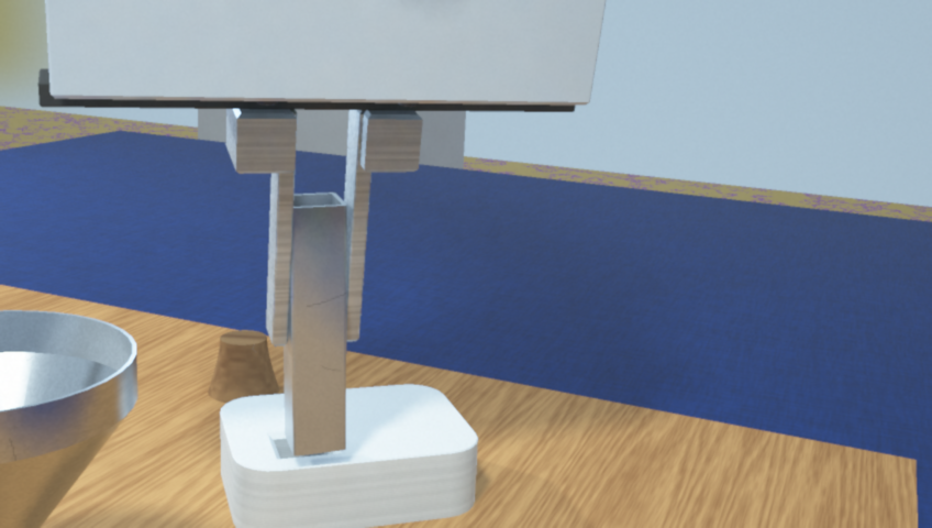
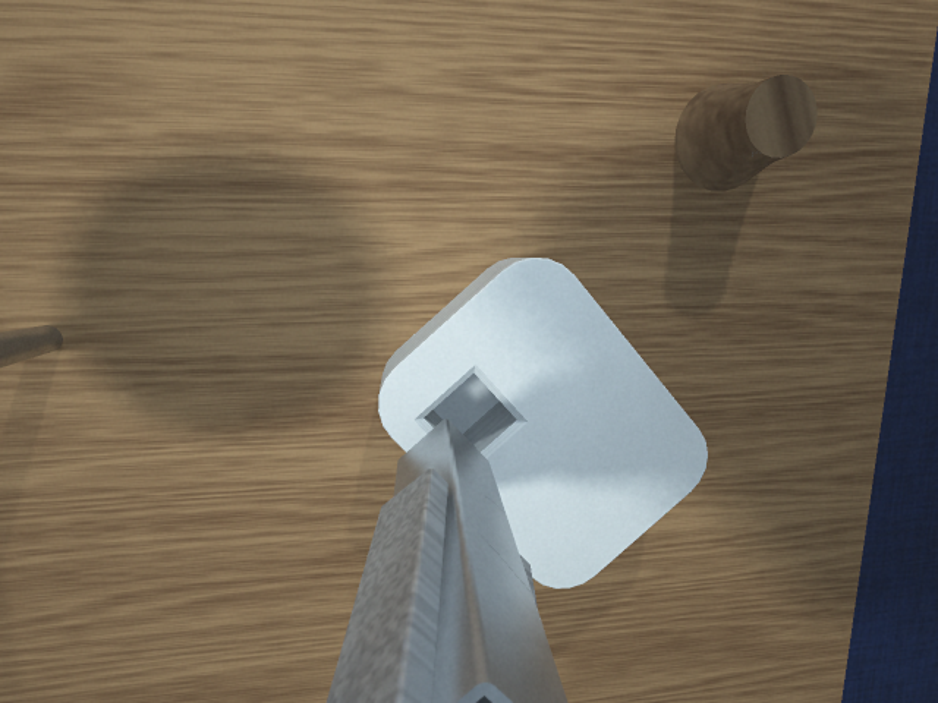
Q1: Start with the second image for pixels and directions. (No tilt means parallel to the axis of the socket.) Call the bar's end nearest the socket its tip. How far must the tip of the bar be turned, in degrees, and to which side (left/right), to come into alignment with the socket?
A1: 2 degrees, left
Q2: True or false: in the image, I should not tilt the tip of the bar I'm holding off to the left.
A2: False
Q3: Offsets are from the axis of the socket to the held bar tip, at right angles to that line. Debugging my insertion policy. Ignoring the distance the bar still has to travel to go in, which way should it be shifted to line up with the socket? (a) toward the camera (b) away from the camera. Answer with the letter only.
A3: a
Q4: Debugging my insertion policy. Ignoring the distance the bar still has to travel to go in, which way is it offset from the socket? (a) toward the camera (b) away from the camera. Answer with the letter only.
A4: b
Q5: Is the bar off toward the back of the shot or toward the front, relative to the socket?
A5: Toward the back
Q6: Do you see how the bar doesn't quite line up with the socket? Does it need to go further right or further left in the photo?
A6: It needs to go further right.
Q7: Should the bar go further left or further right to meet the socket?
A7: right
